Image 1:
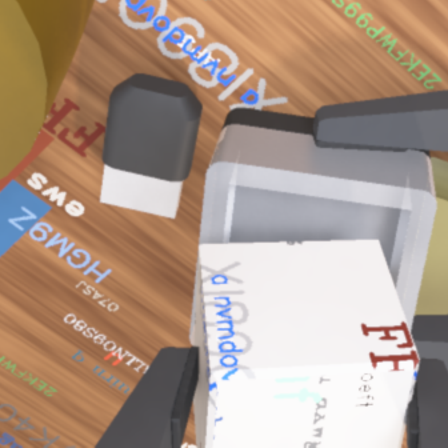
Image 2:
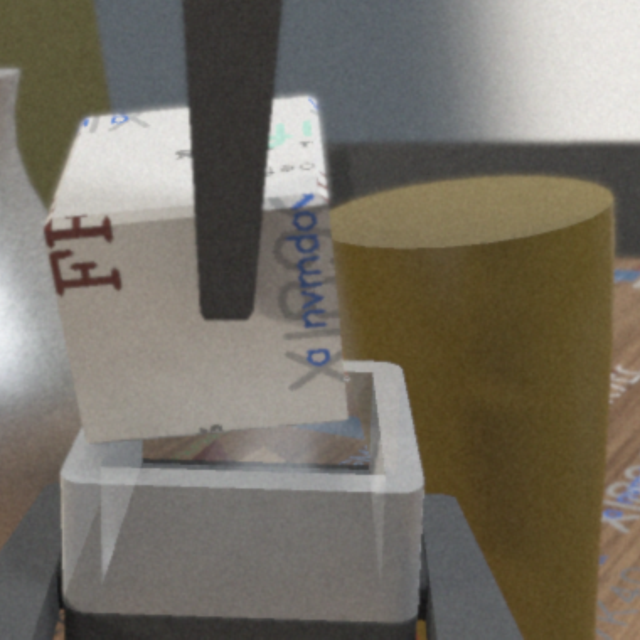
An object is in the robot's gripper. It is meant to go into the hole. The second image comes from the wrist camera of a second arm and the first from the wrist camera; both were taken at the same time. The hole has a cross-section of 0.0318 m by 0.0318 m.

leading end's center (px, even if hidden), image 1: [281, 306]
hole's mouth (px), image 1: [308, 274]
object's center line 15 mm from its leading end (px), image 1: [294, 370]
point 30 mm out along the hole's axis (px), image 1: [296, 386]
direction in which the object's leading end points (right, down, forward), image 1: [-0.18, -0.50, 0.85]
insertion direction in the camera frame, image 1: [0.04, -0.38, 0.93]
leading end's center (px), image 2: [221, 364]
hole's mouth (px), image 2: [250, 414]
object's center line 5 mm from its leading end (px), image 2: [216, 330]
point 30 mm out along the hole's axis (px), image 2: [254, 178]
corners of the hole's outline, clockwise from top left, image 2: [141, 365], [372, 372], [385, 475], [100, 466]
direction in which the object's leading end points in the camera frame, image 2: [0.10, 0.90, 0.42]
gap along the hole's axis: 5.0 mm
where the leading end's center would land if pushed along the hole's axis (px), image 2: [221, 401]
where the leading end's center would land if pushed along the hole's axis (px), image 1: [284, 290]
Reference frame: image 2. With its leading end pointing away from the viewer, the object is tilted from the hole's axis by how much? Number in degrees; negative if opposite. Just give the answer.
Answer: 13.1
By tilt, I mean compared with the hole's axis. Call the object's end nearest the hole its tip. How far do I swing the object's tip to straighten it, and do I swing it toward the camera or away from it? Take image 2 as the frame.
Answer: 13.1°, toward the camera
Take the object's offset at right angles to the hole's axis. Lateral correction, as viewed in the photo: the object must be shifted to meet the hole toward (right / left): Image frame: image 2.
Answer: Right
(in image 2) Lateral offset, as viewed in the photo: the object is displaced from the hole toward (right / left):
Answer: Left
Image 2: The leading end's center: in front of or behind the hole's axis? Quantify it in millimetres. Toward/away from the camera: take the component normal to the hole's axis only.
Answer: behind, 4.1 mm
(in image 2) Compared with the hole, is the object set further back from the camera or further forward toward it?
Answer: Further back
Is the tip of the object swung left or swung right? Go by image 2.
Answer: It's swung right.
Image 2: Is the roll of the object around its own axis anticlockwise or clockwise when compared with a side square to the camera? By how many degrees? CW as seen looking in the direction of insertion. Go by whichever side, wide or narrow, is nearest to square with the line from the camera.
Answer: clockwise, 6.1°
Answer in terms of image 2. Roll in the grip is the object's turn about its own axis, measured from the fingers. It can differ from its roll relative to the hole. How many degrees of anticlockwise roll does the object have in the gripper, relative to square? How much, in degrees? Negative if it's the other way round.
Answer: -5.3
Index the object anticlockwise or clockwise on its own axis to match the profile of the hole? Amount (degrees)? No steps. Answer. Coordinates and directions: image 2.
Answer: clockwise, 2.2°
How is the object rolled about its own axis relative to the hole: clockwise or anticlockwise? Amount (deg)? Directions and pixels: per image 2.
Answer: anticlockwise, 2.2°
